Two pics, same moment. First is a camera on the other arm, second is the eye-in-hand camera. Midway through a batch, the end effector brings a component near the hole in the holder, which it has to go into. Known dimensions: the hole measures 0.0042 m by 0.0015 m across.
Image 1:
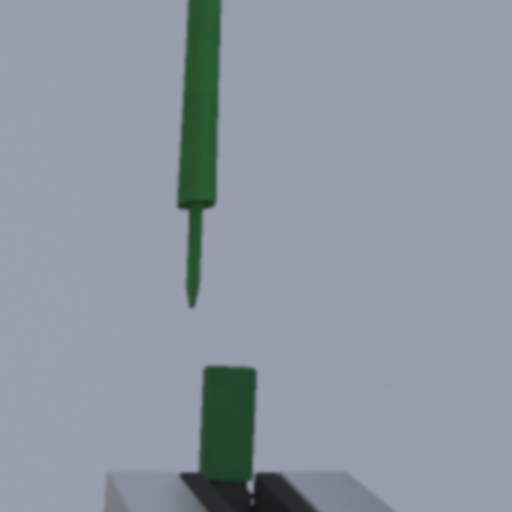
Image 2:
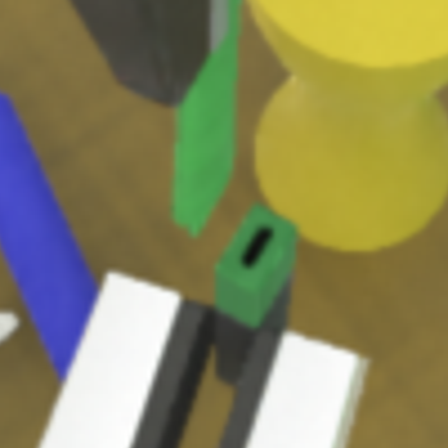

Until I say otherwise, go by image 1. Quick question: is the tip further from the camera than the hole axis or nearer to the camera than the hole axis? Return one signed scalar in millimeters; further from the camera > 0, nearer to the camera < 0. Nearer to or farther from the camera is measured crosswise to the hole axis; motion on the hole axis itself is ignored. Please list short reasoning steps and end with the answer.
Image 1: tip at (192, 307), hole at (229, 366)
Image 2: tip at (200, 225), hole at (256, 246)
Let g be the gap along the axis, d the offset away from image 1's camera, and s the offset to the right in image 1
s ≈ -3.9 mm
In image 1 it looks 5.7 mm out along the axis: 1.0 g - 0.01 d = 5.7
In image 2 it looks 1.5 mm out along the axis: 0.3 g + 0.8 d - 0.53 s = 1.5
Solving: g = 5.7 mm, d = -2.8 mm
Answer: -2.8
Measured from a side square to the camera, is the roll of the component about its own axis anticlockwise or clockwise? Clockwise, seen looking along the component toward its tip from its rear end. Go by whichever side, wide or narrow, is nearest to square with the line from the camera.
anticlockwise
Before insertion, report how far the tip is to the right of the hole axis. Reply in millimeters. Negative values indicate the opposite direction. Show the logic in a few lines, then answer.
Tip at (192, 307), hole at (229, 366)
Gap along the axis ≈ 5.7 mm
Pushed straight in, it lands at (189, 364)
Its miss has a component of 40.3 px to the left
Scale that way ≈ 10.37 px/mm
Offset = 40.3 / 10.37 = 3.9 mm
Answer: -3.9
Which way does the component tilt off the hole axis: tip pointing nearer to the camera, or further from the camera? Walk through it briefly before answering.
Tip at (192, 307)
30 mm back along its center line: (204, 13)
If it were straight, that would be at (205, 10)
The difference has a component of 2.6 px further from the camera
At about 2.09 px/mm, that's 2.6 / 2.09 = 1.2 mm
Its rear end leans asin(1.2 / 30) = 2° that way, so its tip points nearer to the camera
Answer: nearer
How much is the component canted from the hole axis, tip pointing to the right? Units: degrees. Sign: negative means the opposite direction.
0
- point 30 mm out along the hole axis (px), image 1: (242, 71)
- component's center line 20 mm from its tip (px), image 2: (205, 136)
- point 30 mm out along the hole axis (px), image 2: (263, 126)
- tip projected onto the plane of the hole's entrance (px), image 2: (201, 245)
